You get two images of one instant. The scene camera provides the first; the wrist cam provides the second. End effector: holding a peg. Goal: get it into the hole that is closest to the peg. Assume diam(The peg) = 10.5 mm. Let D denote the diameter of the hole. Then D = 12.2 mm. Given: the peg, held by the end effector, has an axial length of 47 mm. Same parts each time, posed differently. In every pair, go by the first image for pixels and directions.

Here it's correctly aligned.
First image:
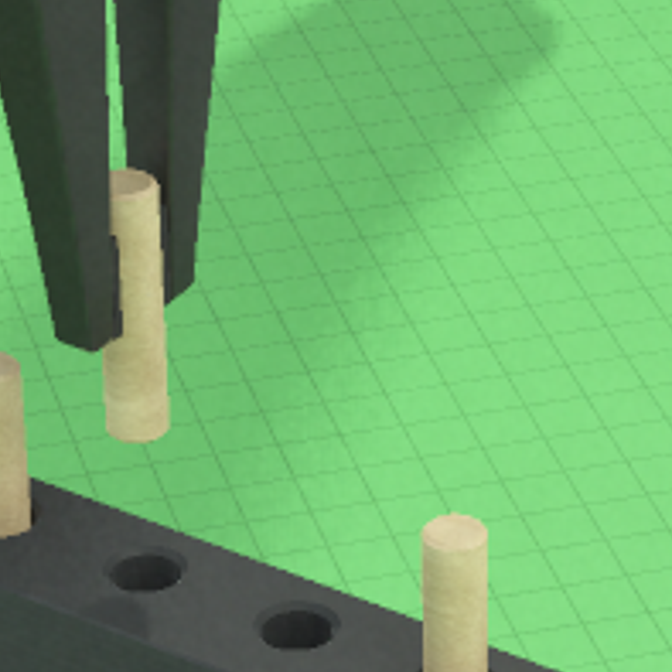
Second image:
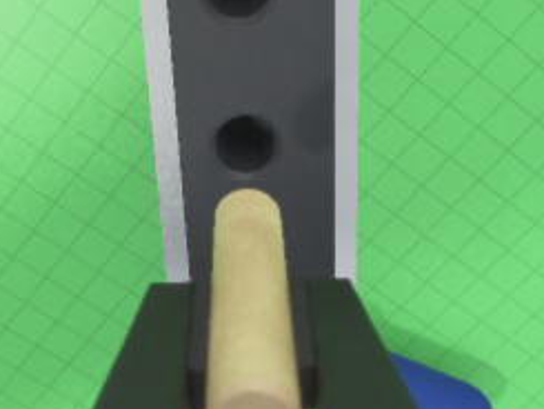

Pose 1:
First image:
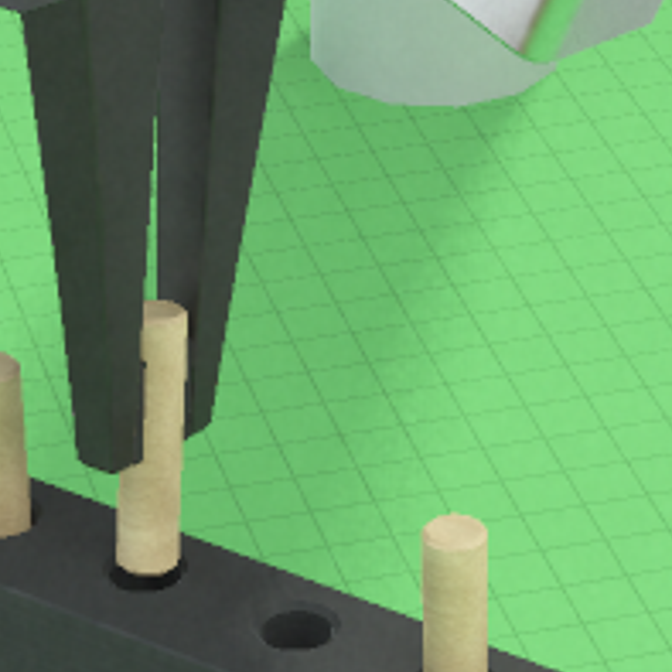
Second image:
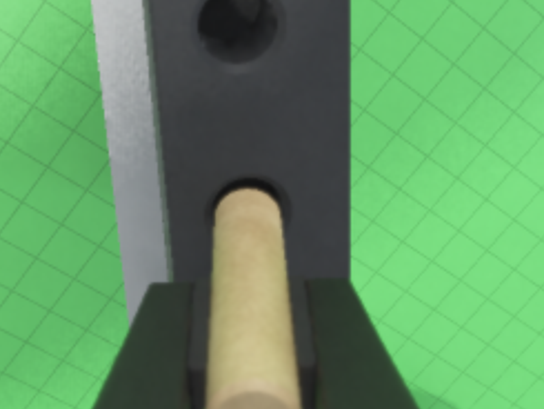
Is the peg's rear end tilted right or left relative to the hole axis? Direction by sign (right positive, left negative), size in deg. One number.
4
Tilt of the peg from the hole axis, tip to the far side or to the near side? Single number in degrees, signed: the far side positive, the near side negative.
-8
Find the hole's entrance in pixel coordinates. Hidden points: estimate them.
[145, 568]
